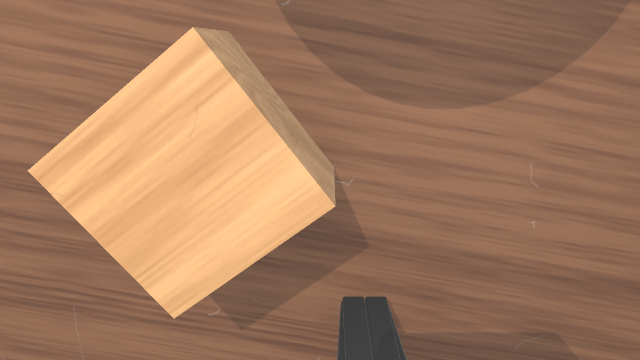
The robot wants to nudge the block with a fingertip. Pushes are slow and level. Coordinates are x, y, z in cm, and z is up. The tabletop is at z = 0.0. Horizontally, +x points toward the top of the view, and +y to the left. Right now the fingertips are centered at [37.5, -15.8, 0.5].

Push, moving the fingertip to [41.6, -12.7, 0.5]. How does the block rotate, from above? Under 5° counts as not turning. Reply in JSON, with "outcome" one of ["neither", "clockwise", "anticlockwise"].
{"outcome": "neither"}
